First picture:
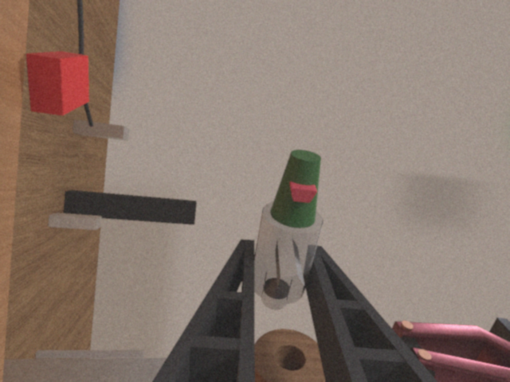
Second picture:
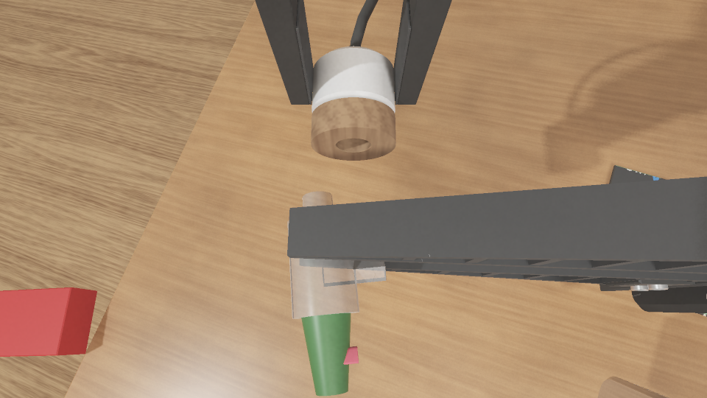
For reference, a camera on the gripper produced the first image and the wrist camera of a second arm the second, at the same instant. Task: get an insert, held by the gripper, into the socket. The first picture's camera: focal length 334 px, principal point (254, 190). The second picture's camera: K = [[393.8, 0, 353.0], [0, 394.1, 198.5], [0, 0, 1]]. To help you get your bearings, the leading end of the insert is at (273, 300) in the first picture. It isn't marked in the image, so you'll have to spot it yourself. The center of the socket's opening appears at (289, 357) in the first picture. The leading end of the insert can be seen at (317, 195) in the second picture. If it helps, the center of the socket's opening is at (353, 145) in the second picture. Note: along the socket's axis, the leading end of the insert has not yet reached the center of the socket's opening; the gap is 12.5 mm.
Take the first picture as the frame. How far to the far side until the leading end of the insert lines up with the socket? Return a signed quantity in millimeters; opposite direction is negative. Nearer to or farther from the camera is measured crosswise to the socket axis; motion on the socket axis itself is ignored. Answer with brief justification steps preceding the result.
The first picture: tip at (273, 300), socket at (289, 357)
The second picture: tip at (317, 195), socket at (353, 145)
Let g be the gap along the axis, d the offset away from the first picture's camera, and s the offset to the right in the first picture
s ≈ -7.6 mm
In the first picture it looks 14.7 mm out along the axis: 0.69 g + 0.72 d + 0.03 s = 14.7
In the second picture it looks 13.8 mm out along the axis: 0.92 g - 0.07 d - 0.38 s = 13.8
Solving: g = 12.5 mm, d = 8.7 mm
Answer: -8.7
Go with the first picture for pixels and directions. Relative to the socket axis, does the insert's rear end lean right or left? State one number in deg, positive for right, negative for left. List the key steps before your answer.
Tip at (273, 300)
30 mm back along its center line: (291, 220)
If it were straight, that would be at (285, 215)
The difference has a component of 6.6 px right
At about 3.58 px/mm, that's 6.6 / 3.58 = 1.8 mm
Its rear end leans asin(1.8 / 30) = 3° that way, so its tip points left
Answer: +3
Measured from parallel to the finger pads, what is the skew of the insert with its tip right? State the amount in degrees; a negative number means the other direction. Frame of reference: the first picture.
-3
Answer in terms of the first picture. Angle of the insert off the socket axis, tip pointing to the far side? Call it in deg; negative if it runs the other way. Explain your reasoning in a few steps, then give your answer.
If it were straight, the insert would be seen about 51° from end-on
It's seen about 46° from end-on
Its rear end leans 51 - 46 = 5° to the near side, so its tip points to the far side
Answer: +5
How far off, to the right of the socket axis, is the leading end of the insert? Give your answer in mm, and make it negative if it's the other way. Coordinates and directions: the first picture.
-7.6
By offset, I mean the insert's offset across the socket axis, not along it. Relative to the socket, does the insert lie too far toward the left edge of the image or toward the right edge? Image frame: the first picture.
It lies too far toward the left edge.
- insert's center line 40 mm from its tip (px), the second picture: (328, 350)
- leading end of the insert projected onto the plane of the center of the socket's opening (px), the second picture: (318, 153)
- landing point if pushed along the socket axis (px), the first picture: (269, 330)
